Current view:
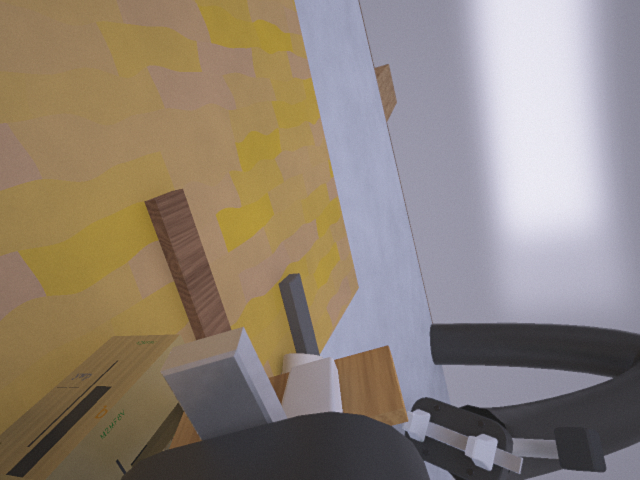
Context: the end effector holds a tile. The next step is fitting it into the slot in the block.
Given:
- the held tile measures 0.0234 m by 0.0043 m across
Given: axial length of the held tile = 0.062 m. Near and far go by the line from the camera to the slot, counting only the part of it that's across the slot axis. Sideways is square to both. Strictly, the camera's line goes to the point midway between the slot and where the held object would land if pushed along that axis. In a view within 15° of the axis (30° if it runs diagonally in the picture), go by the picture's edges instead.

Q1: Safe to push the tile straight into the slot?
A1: No. Tilt the tile's tail end 16.7° down in the image and 9.0° toward the camera, pivoting on its tip. Move the tile 0.9 mm up in the image and 2.1 mm away from the camera. Then push it straight in.
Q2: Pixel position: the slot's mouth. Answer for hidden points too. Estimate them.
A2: (166, 432)
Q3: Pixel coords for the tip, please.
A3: (178, 436)
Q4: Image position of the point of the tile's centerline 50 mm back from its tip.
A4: (353, 391)
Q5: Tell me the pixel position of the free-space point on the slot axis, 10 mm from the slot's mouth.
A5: (194, 434)
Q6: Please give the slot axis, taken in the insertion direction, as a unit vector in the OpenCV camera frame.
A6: [-0.91, 0.11, 0.39]
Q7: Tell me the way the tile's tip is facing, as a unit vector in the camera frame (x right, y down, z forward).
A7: [-0.95, 0.30, 0.12]
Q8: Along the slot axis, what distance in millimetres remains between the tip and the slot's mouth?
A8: 6.6 mm
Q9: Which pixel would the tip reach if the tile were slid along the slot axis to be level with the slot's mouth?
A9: (160, 435)
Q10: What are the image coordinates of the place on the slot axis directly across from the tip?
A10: (184, 433)
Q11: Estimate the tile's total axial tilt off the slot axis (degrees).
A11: 18.9°
